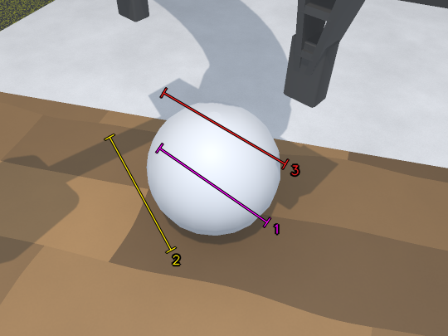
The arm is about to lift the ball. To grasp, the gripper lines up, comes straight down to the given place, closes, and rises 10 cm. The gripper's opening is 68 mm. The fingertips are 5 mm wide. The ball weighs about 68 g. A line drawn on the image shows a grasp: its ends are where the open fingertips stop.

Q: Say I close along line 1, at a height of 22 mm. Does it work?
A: Yes
